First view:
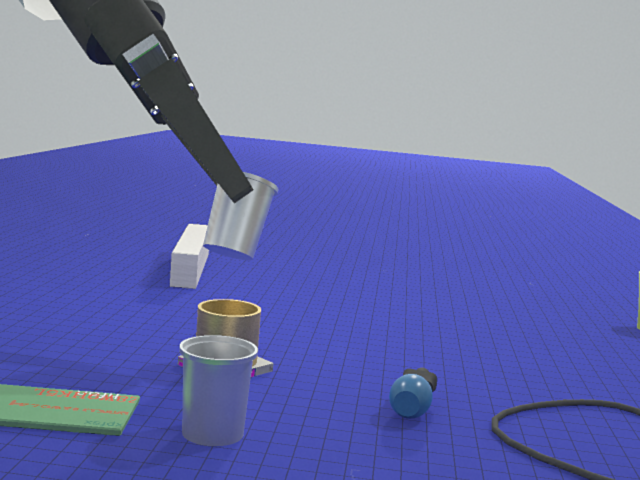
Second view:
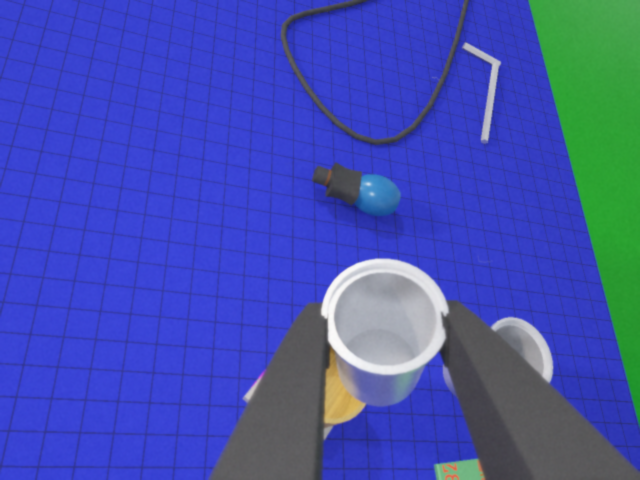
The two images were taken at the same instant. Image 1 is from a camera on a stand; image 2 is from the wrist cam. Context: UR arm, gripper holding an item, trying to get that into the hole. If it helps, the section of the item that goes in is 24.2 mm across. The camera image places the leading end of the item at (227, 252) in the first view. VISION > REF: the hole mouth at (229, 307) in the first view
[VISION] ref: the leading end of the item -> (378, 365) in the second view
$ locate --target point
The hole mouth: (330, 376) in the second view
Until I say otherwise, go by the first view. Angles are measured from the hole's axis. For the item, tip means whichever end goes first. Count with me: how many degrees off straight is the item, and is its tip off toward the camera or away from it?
22 degrees, toward the camera.

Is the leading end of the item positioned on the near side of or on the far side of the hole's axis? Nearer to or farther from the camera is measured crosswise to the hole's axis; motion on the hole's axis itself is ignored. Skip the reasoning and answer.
Near side

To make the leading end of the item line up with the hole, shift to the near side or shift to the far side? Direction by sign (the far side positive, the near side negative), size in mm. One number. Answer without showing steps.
3.5

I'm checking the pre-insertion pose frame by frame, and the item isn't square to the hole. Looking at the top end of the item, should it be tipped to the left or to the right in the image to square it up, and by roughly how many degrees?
To the left, about 11°

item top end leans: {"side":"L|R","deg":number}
{"side":"R","deg":11}
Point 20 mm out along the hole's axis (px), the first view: (232, 266)
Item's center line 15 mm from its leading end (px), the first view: (236, 222)
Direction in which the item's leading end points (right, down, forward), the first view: [-0.25, 0.95, -0.21]
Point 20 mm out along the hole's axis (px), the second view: (355, 363)
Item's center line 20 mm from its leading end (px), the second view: (381, 338)
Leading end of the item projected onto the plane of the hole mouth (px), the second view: (342, 383)
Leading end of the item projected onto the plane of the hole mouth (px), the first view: (223, 309)

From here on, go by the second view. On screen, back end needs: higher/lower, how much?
Lower, 17°
